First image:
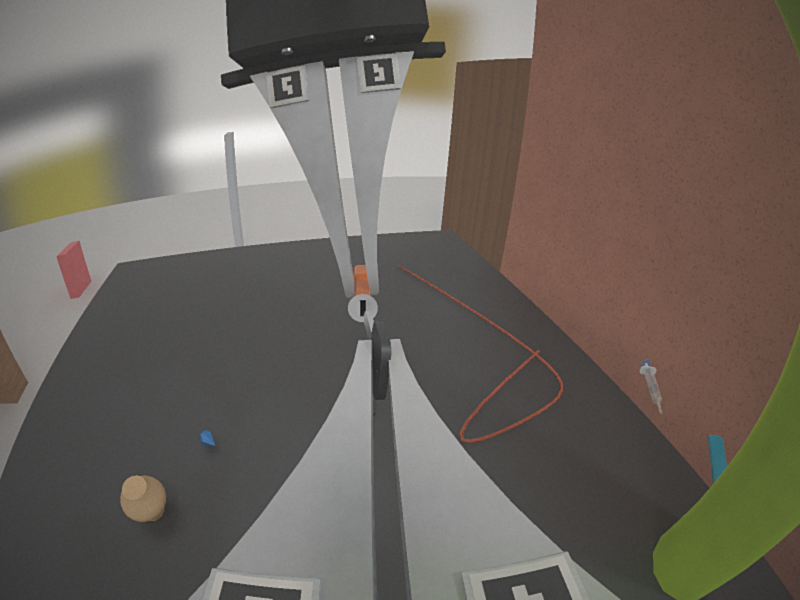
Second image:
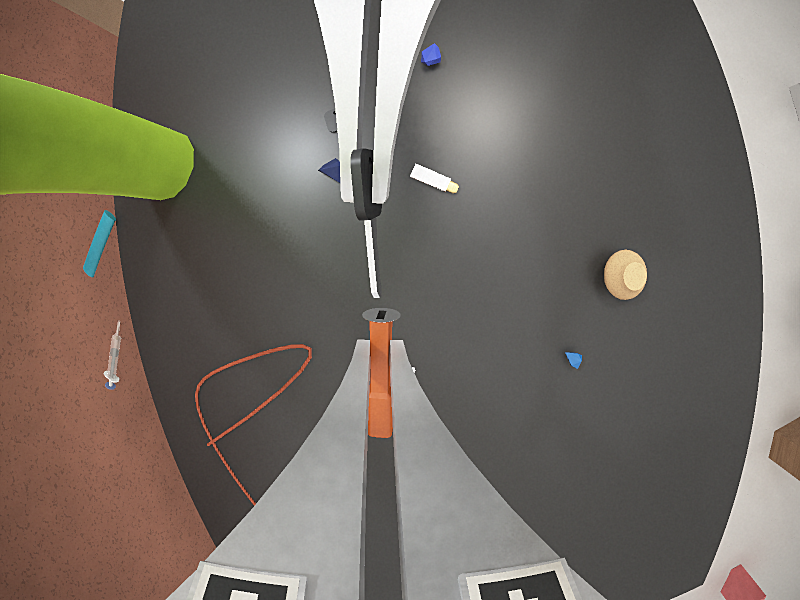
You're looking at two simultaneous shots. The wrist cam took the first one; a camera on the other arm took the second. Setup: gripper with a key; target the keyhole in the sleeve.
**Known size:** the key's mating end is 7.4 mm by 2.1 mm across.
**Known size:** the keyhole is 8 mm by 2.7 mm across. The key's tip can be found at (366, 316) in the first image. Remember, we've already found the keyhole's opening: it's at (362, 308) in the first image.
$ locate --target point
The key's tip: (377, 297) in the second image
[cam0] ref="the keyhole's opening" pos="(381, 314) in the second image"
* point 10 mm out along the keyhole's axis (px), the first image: (362, 316)
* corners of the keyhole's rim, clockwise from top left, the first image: (359, 299), (365, 299), (365, 316), (359, 316)
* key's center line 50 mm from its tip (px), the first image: (383, 377)
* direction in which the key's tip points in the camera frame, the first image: [-0.19, -0.34, 0.92]
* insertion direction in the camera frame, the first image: [-0.10, -0.34, 0.94]
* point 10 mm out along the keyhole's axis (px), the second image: (381, 287)
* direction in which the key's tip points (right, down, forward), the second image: [0.07, 0.94, 0.32]
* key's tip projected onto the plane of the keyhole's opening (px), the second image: (377, 312)
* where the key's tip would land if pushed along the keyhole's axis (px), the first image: (366, 311)
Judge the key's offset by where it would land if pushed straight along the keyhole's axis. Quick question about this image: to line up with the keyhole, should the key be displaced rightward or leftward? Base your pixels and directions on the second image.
It should be displaced rightward.
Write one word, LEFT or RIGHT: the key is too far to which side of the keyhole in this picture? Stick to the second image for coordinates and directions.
LEFT
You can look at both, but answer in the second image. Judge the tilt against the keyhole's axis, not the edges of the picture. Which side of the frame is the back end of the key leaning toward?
Left
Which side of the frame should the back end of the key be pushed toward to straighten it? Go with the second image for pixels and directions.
Right
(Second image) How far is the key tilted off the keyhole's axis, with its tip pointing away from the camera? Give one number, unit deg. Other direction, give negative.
-1.3
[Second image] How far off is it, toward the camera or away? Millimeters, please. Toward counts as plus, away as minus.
-2 mm
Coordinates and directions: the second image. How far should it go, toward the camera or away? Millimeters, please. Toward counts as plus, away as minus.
+2 mm
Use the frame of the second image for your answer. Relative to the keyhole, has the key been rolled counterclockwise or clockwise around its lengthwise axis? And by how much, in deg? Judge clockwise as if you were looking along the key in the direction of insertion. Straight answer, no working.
clockwise, 5.5°
